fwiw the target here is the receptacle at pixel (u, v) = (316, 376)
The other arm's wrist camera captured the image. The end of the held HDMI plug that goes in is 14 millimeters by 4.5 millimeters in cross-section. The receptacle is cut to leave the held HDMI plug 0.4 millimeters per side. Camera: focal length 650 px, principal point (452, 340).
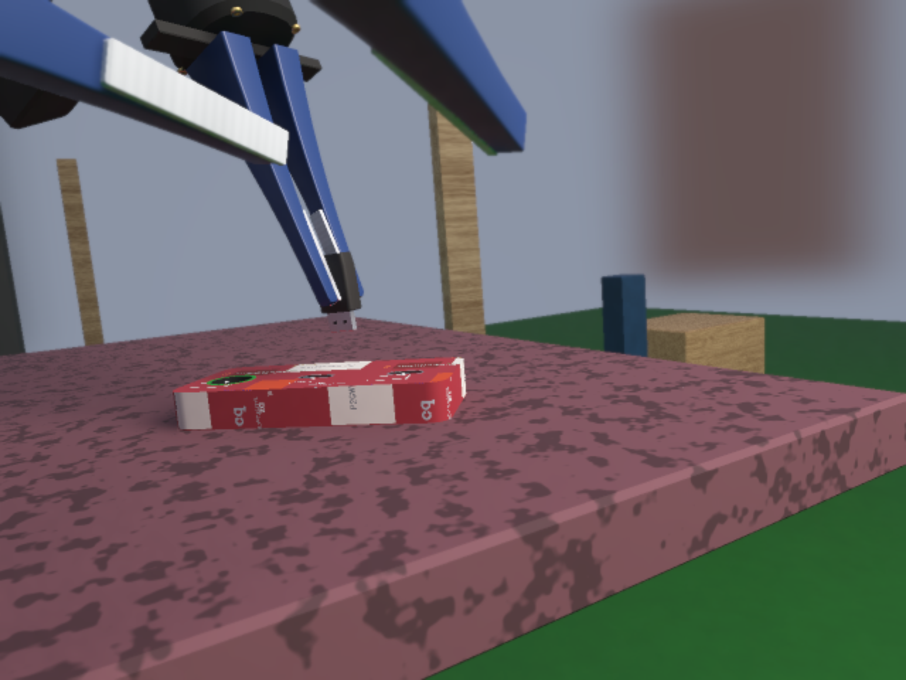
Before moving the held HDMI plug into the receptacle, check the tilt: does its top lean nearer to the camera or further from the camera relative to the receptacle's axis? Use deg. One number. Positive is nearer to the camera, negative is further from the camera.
-1

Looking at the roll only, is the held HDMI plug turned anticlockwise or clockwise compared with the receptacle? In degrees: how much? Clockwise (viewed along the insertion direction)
23° clockwise

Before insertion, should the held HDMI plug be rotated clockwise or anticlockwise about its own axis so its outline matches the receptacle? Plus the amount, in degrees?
23° anticlockwise

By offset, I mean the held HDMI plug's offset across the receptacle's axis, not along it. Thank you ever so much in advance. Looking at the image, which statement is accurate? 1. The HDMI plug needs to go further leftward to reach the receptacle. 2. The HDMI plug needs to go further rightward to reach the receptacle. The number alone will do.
1

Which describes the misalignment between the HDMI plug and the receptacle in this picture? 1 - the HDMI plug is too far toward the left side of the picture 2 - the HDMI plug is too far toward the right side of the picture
2

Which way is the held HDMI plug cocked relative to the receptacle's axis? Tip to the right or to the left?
right
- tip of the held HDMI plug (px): (344, 330)
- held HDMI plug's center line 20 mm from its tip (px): (337, 287)
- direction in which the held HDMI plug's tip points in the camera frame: [0.15, 0.98, 0.13]
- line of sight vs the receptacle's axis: 80°
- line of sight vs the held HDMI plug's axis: 85°
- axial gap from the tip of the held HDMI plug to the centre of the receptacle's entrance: 20.2 mm
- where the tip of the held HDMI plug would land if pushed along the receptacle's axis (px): (349, 373)
